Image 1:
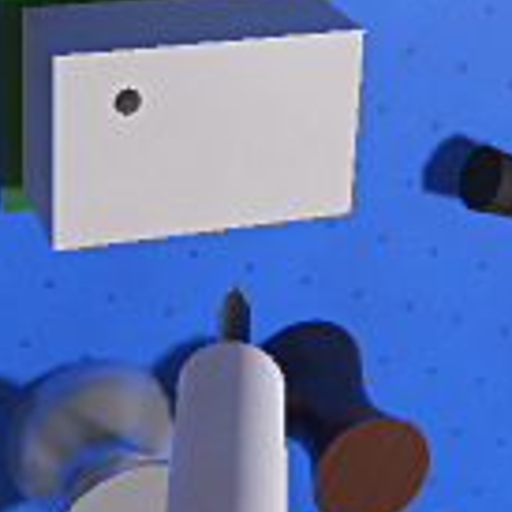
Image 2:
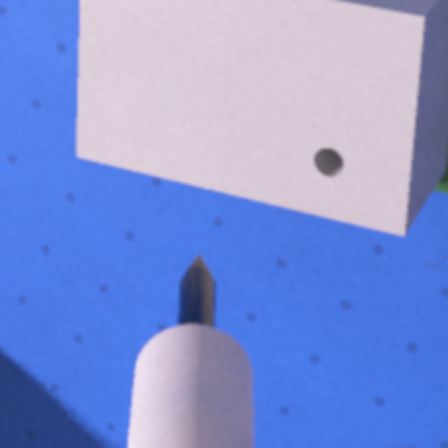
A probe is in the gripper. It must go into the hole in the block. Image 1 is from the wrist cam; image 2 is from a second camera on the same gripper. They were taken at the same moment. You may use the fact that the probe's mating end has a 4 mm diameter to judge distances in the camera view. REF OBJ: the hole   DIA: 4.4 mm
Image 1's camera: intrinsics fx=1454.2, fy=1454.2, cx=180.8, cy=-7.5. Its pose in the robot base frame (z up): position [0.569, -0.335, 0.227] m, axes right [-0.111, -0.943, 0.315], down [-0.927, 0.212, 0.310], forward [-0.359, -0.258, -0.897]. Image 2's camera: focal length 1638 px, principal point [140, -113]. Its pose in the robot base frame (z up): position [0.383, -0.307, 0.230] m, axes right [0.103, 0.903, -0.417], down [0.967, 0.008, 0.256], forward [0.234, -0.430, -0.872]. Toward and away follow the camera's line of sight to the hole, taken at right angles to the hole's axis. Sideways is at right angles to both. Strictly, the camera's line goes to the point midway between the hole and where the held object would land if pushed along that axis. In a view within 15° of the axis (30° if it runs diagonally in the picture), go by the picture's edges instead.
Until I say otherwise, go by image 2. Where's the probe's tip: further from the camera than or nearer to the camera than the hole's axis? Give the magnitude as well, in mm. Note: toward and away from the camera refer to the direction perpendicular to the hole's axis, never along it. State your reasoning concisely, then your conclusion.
Image 2: tip at [198, 256], hole at [328, 162]
Image 1: tip at [234, 286], hole at [127, 101]
Let g be the gap along the axis, d the offset away from image 2's camera, and s the offset to the right in image 2
s ≈ -5.0 mm
In image 2 it looks 17.5 mm out along the axis: 0.51 g + 0.86 d + 0.02 s = 17.5
In image 1 it looks 26.7 mm out along the axis: 0.47 g - 0.36 d - 0.8 s = 26.7
Solving: g = 44.0 mm, d = -5.6 mm
Answer: nearer, 5.6 mm
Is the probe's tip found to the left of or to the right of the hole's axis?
left
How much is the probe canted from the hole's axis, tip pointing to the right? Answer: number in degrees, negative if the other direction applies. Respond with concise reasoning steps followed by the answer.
Tip at [198, 256]
30 mm back along its center line: [192, 419]
If it were straight, that would be at [79, 396]
The difference has a component of 101.6 px to the right
At about 10.58 px/mm, that's 101.6 / 10.58 = 9.6 mm
Its rear end leans asin(9.6 / 30) = 19° that way, so its tip points to the left
Answer: -19
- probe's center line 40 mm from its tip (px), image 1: [226, 484]
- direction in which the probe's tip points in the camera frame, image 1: [0.05, -0.30, 0.95]
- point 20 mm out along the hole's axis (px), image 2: [278, 225]
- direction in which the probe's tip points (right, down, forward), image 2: [0.05, -0.30, 0.95]
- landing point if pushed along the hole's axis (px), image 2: [323, 111]
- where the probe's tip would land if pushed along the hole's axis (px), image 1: [135, 145]
